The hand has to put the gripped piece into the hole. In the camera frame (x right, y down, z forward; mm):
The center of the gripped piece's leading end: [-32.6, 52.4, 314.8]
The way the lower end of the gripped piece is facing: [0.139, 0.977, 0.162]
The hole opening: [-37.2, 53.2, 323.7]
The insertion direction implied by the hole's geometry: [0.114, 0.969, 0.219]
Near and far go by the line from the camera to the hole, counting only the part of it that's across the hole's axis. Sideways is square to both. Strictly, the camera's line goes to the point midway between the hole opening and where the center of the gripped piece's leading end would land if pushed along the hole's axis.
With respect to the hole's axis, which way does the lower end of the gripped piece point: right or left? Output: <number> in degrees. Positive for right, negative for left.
0.9

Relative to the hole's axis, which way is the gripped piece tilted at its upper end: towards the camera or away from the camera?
away

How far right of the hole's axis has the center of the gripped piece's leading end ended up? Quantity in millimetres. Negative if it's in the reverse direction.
3

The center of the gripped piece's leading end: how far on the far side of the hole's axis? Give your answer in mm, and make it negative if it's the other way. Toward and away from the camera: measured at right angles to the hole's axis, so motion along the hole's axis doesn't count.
-9
